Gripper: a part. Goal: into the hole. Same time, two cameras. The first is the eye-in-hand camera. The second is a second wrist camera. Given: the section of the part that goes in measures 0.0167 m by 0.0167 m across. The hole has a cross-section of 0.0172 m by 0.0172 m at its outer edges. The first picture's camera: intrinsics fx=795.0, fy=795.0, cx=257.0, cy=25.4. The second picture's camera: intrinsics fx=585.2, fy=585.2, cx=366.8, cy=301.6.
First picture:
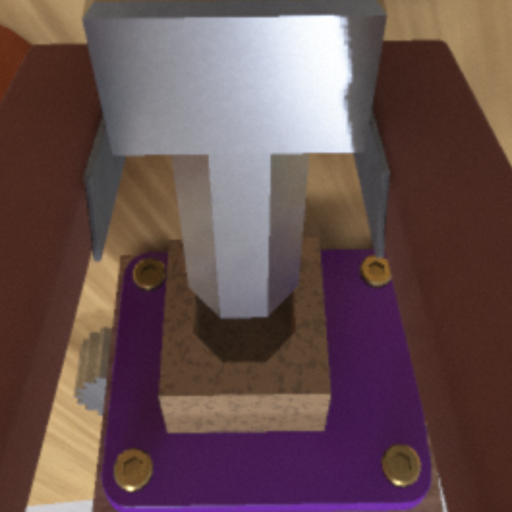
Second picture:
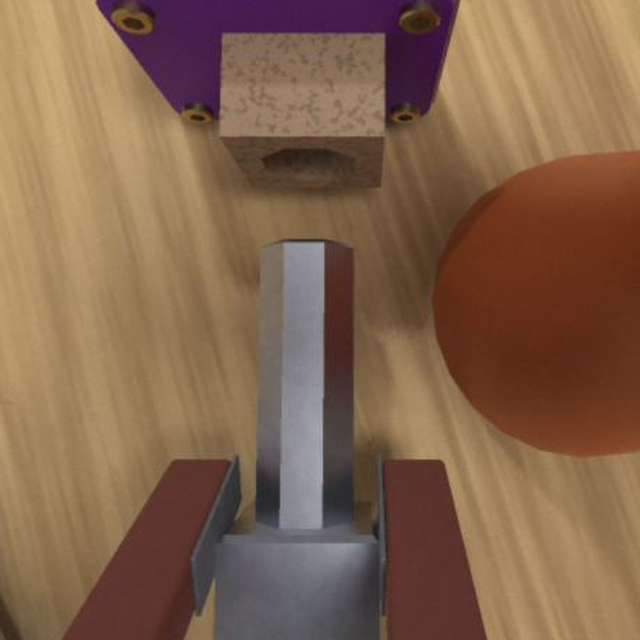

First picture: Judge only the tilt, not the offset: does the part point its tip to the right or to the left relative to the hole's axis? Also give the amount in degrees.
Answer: 0 degrees
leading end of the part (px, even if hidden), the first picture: (243, 267)
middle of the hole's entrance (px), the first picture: (244, 311)
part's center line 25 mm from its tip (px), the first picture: (241, 179)
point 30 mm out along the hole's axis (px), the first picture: (242, 221)
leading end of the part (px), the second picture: (309, 247)
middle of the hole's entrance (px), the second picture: (310, 165)
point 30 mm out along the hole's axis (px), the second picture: (308, 323)
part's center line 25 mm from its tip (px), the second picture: (307, 383)
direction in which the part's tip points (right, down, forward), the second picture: [0.00, -0.99, 0.11]
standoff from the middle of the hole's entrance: 16 mm
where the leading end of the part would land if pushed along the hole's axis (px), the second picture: (310, 165)
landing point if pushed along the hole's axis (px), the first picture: (244, 310)
